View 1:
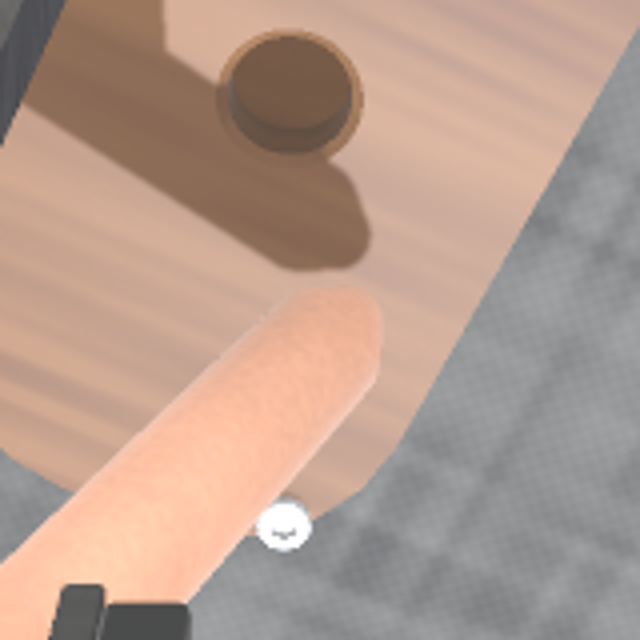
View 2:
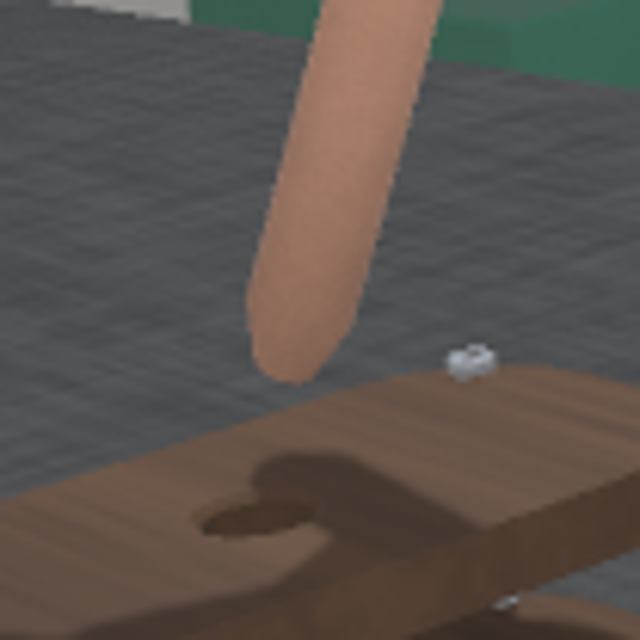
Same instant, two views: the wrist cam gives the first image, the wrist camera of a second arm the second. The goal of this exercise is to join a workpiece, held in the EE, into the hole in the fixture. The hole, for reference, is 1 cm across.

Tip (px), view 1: (351, 315)
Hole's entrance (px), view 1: (289, 99)
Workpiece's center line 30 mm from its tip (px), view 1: (161, 515)
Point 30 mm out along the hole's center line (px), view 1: (271, 262)
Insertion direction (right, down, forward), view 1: [0.00, -0.37, 0.93]
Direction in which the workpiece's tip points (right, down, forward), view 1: [0.40, -0.35, 0.85]
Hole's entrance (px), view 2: (257, 512)
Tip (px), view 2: (284, 367)
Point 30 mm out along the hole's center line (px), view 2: (212, 164)
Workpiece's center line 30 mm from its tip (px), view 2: (367, 57)
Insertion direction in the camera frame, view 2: [0.16, 0.96, 0.23]
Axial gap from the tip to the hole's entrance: 7.6 mm
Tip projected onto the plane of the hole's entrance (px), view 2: (294, 450)
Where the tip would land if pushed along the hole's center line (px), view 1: (352, 273)

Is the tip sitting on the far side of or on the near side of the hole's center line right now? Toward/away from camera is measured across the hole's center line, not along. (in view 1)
Far side

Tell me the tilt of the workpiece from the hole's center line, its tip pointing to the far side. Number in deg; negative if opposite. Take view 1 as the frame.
-2

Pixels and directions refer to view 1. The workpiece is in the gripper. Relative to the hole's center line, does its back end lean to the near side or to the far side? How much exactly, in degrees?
Far side, 2°

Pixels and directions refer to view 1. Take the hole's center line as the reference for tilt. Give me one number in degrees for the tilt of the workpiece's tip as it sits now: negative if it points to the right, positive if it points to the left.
-23°

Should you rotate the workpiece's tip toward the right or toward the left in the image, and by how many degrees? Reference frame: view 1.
Toward the left, 23°
